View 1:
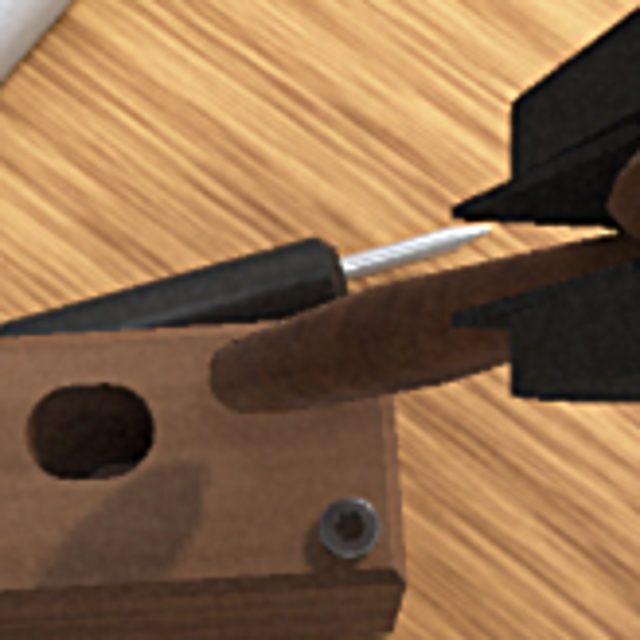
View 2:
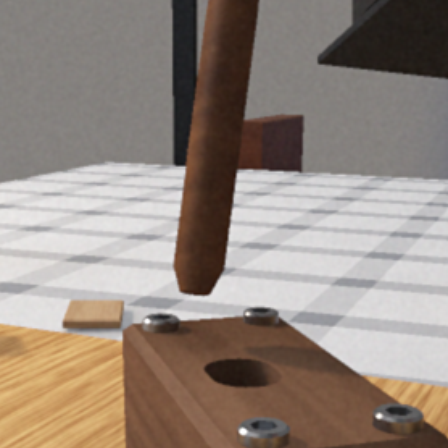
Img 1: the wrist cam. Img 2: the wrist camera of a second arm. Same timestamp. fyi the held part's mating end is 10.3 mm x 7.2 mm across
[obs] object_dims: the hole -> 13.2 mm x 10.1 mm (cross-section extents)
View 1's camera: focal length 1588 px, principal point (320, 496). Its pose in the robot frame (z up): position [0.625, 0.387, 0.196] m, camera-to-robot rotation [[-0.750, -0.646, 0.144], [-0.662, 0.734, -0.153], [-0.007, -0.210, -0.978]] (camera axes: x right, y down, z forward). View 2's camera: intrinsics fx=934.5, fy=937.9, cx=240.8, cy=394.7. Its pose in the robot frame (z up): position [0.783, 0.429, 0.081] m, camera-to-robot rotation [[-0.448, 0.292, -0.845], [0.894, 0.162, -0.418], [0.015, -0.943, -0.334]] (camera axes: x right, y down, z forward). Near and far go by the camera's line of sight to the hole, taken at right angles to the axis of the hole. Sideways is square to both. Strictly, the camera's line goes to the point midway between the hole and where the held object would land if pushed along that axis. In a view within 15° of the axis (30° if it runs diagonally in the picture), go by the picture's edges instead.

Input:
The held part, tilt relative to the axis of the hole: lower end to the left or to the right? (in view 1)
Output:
left
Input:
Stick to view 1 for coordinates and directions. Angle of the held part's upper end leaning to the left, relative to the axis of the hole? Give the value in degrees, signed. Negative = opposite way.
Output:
-12
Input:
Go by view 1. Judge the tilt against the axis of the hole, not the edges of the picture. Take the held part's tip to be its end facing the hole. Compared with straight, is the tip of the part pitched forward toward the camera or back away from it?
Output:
The tip is pitched back away from the camera.
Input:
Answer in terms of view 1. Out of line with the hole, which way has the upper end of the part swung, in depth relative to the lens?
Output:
Toward the lens
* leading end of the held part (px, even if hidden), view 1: (250, 379)
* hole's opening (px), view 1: (90, 431)
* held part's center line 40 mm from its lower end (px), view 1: (391, 340)
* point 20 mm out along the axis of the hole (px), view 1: (56, 375)
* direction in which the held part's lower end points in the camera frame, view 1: [-0.30, 0.00, 0.95]
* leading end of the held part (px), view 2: (195, 293)
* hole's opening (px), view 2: (242, 372)
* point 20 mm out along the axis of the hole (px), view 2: (244, 230)
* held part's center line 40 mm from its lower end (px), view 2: (228, 36)
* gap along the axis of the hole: 7.6 mm
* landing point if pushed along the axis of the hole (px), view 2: (195, 341)
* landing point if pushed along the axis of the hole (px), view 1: (254, 400)
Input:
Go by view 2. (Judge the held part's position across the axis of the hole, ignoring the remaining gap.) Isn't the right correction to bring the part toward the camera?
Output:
Yes
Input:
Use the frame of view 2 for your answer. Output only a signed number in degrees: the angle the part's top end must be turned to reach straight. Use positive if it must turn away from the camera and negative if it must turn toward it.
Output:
-20
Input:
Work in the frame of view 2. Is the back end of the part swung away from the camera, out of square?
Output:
Yes
